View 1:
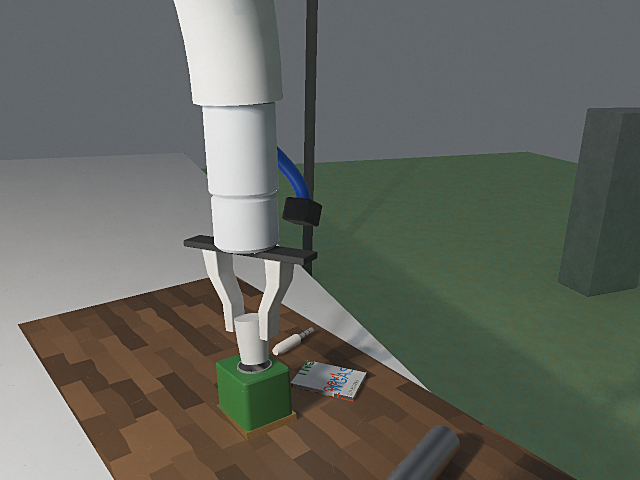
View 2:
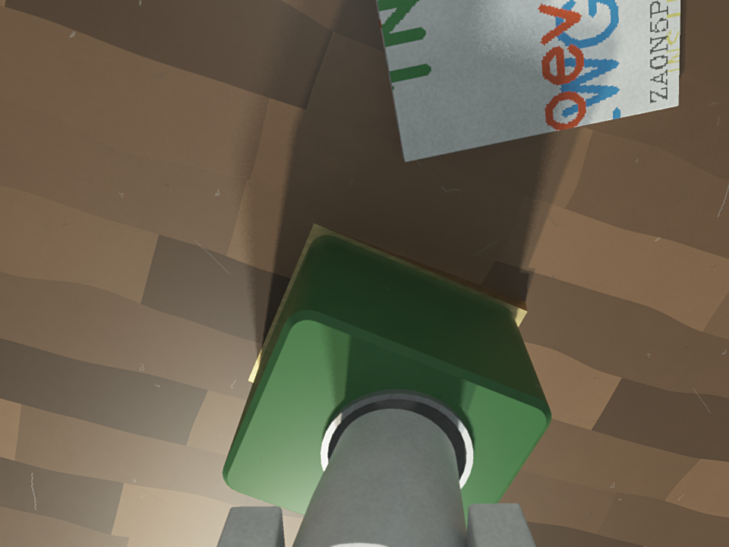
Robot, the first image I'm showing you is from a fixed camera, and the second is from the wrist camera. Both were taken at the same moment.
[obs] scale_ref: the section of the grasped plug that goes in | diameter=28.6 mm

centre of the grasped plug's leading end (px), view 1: (255, 360)
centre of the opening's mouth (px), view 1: (254, 364)
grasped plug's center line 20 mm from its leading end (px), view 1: (252, 339)
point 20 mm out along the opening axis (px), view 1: (253, 344)
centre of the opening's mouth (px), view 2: (396, 458)
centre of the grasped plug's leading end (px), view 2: (395, 461)
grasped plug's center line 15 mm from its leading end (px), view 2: (388, 510)
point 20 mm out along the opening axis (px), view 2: (398, 528)
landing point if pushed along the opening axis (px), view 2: (395, 451)
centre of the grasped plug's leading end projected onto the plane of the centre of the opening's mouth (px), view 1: (255, 363)
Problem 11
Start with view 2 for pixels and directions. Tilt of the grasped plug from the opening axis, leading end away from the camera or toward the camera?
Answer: away
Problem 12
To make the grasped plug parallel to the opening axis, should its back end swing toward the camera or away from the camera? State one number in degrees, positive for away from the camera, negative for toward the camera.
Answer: 4
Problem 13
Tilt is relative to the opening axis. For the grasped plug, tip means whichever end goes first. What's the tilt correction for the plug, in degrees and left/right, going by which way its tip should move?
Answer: 6° left
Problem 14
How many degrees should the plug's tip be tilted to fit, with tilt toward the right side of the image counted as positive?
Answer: -6°
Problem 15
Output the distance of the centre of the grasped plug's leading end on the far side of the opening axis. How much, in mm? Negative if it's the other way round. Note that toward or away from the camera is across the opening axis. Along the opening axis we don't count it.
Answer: -2
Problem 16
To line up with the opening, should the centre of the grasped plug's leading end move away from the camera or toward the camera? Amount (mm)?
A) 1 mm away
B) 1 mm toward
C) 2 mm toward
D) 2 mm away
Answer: D
